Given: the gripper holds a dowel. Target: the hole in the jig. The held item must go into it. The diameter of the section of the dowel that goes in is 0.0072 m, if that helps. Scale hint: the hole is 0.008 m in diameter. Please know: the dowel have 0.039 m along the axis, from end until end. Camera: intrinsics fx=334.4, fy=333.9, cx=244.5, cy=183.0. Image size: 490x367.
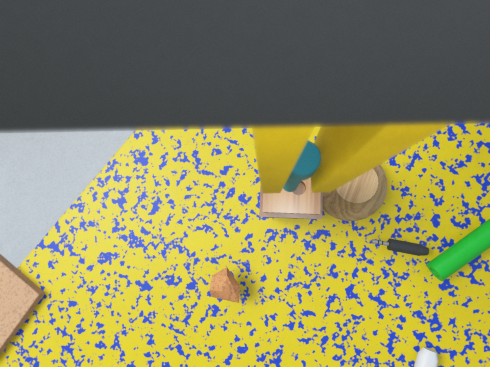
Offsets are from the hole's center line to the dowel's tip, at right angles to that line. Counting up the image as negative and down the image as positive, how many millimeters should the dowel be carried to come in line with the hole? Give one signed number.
-1.2 mm

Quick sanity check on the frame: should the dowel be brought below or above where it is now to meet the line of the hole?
Above

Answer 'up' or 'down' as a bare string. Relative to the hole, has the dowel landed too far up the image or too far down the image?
down

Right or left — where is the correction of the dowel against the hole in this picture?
Right

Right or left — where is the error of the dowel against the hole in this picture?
Left

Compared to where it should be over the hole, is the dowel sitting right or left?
left

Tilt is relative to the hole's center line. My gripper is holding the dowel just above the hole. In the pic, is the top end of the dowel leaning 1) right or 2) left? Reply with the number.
1

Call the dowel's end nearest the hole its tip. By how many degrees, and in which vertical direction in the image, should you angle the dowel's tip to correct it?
8° up

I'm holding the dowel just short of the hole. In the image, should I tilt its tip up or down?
Up

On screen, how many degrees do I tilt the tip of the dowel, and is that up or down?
8°, up
